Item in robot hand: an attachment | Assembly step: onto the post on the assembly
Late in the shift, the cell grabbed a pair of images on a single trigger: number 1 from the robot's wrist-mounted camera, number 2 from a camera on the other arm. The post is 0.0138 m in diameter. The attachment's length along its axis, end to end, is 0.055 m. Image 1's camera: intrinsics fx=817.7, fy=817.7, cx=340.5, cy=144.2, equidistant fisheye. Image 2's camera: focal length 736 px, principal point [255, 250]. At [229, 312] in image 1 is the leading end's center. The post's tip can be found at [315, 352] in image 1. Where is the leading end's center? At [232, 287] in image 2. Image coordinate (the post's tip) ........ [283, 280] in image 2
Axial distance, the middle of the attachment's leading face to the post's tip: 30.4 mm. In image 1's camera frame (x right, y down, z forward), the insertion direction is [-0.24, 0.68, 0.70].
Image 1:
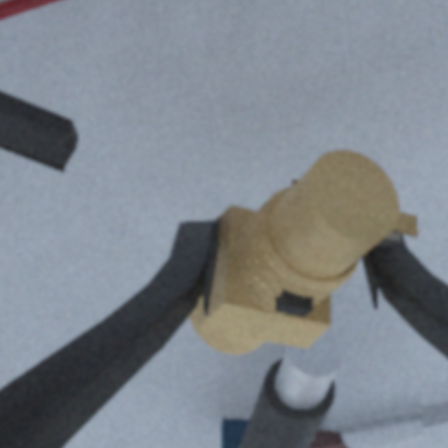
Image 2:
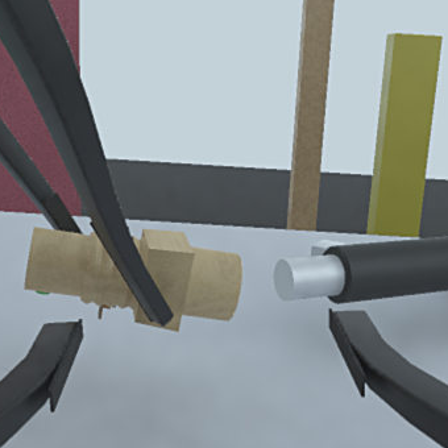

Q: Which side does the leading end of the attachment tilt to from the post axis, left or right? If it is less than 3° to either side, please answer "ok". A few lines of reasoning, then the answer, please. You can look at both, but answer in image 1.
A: Leading end at [229, 312]
50 mm back along its center line: [342, 207]
If it were straight, that would be at [270, 153]
The difference has a component of 85.7 px right
At about 6.16 px/mm, that's 85.7 / 6.16 = 13.9 mm
Its rear end leans asin(13.9 / 50) = 16° that way, so its leading end points left
Answer: left

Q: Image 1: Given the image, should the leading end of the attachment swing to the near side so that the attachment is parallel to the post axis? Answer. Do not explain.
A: yes

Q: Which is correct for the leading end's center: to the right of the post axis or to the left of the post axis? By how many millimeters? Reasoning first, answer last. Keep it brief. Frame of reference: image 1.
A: Leading end at [229, 312], post at [315, 352]
Gap along the axis ≈ 30.4 mm
Pushed straight on, it lands at [214, 376]
Its miss has a component of 87.7 px left
Scale that way ≈ 4.08 px/mm
Offset = 87.7 / 4.08 = 21.5 mm
Answer: left, 21.5 mm

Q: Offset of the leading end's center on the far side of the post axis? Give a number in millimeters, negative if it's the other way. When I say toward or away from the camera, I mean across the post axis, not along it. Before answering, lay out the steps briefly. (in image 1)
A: Image 1: leading end at [229, 312], post at [315, 352]
Image 2: leading end at [232, 287], post at [283, 280]
Let g be the gap along the axis, d the offset away from image 1's camera, and s the offset to the right in image 1
s ≈ -21.5 mm
In image 1 it looks 0.3 mm out along the axis: 0.52 g + 0.85 d + 0.08 s = 0.3
In image 2 it looks 14.1 mm out along the axis: 0.88 g + 0.29 d + 0.37 s = 14.1
Solving: g = 30.4 mm, d = -16.2 mm
Answer: -16.2
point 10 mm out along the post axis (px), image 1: [324, 333]
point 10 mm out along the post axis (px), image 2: [256, 282]
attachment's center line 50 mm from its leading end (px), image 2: [47, 260]
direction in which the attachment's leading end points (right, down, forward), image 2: [0.95, 0.15, 0.26]
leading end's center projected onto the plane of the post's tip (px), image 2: [326, 277]
